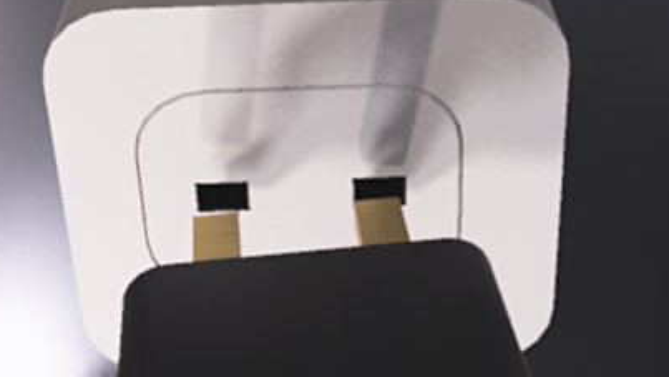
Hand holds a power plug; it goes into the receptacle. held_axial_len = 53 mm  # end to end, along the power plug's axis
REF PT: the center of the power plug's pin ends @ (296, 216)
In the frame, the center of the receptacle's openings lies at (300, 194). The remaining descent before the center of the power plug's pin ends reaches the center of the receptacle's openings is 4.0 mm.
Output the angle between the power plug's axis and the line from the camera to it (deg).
39

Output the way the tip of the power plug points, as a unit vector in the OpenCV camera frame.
[-0.08, -0.40, 0.91]

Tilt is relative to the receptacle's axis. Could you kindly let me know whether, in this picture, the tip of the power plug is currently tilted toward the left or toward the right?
The tip is tilted toward the left.

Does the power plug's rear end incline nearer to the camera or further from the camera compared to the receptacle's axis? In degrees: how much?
1 degree nearer

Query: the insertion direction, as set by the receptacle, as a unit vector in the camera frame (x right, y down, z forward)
[0.01, -0.43, 0.91]

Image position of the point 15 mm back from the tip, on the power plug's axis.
(307, 294)

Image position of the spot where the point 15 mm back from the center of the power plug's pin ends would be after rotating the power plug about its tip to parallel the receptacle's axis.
(296, 296)

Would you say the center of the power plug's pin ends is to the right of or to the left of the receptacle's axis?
left

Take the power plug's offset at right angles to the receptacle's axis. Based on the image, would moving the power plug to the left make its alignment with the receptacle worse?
Yes

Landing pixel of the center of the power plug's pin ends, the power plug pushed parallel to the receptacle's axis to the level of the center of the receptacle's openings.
(296, 196)
